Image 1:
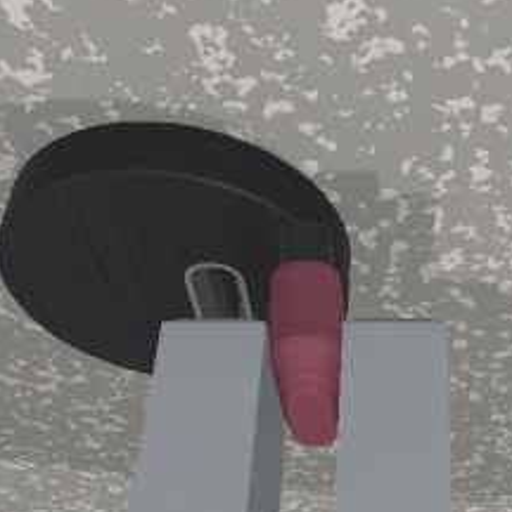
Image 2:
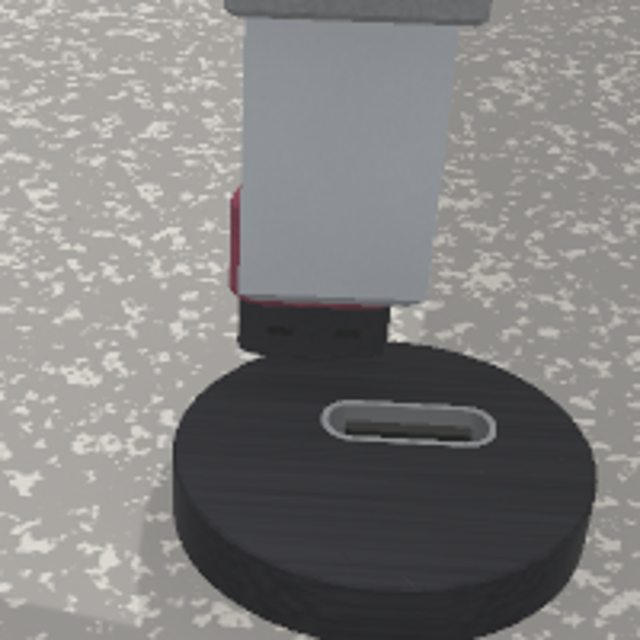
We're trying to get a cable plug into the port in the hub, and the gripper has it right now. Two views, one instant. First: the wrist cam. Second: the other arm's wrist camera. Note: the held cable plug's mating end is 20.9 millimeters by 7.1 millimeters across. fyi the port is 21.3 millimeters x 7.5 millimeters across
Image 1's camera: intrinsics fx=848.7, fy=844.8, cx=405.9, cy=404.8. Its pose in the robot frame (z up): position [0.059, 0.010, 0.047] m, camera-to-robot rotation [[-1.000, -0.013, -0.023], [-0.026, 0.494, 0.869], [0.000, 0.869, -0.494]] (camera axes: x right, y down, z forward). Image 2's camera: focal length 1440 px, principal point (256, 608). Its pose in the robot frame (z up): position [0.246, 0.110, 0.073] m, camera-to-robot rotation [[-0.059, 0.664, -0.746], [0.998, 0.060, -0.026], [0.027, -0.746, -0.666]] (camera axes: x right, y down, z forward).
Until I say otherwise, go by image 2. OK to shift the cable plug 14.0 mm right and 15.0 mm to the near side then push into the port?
Not yet. Swing the cable plug's tail end 4° to the near side, pivoting on its leading end. Then make that move, and slide it straight in.
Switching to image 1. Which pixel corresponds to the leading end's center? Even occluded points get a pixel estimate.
(310, 265)
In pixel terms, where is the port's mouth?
(222, 308)
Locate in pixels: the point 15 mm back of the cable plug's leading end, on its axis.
(311, 348)
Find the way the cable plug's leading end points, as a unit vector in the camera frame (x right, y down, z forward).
[-0.06, -0.87, 0.49]
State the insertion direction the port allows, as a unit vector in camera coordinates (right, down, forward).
[0.00, -0.87, 0.49]
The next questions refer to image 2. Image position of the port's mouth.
(408, 423)
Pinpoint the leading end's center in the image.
(312, 345)
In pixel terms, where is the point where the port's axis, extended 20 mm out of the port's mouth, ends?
(424, 288)
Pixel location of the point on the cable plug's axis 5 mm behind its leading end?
(314, 312)
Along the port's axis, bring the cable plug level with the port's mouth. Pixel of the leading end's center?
(311, 355)
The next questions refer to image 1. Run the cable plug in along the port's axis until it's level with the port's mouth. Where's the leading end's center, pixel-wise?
(311, 257)
